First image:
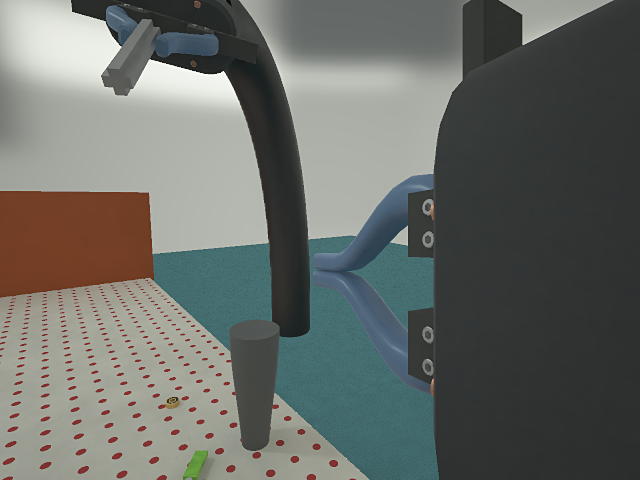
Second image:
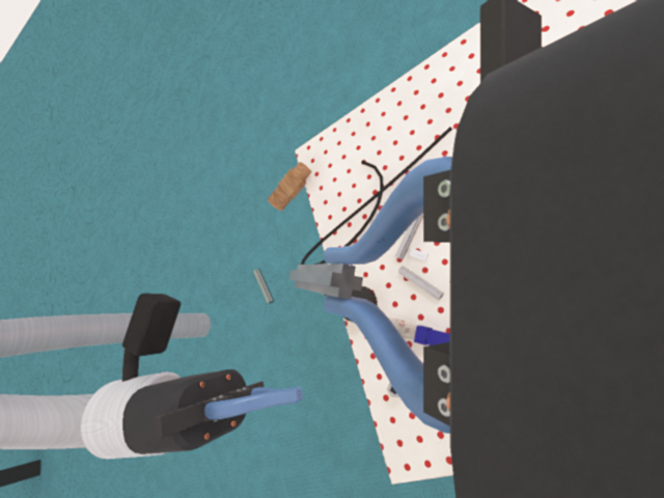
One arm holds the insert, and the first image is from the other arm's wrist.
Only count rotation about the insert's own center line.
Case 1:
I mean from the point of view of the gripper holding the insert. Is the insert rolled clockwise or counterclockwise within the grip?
clockwise
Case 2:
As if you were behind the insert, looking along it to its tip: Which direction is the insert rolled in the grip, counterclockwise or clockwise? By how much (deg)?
clockwise, 10°
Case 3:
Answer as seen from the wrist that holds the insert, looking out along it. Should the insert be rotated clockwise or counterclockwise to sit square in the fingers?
counterclockwise
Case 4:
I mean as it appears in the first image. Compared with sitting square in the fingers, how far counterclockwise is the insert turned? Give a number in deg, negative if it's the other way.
10
